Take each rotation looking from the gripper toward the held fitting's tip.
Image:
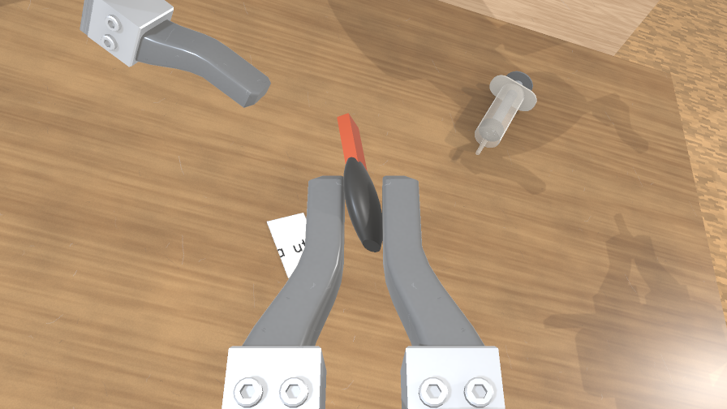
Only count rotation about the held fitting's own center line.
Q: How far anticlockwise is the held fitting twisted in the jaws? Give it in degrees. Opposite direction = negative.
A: +19
